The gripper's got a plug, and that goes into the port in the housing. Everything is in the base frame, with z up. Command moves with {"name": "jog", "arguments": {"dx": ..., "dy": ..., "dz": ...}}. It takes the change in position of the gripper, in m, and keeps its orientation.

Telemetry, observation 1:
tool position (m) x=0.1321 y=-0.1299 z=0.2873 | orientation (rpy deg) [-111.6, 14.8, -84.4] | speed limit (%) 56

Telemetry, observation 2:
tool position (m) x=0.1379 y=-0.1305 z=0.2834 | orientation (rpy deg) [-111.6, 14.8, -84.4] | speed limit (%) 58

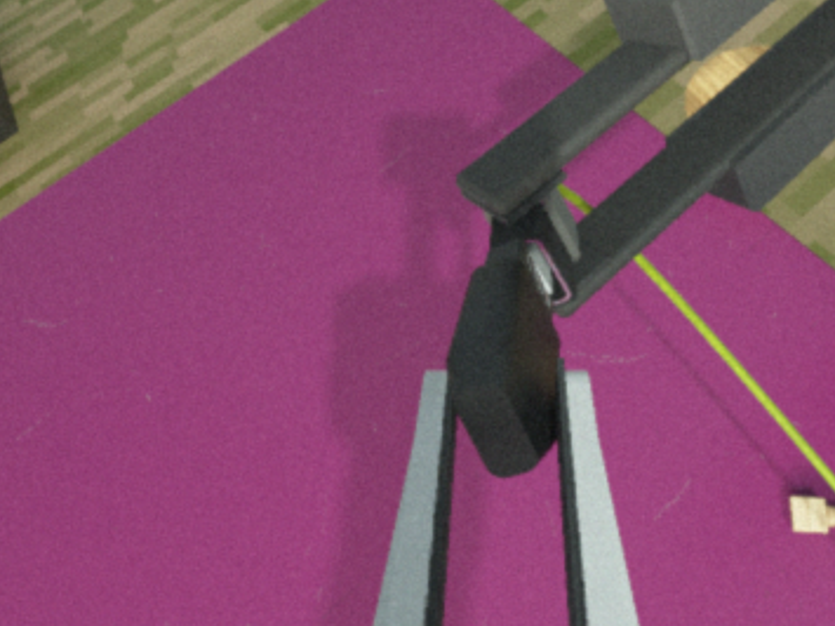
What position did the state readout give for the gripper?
x=0.1379 y=-0.1305 z=0.2834

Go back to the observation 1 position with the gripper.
{"name": "jog", "arguments": {"dx": -0.0058, "dy": 0.0006, "dz": 0.0039}}
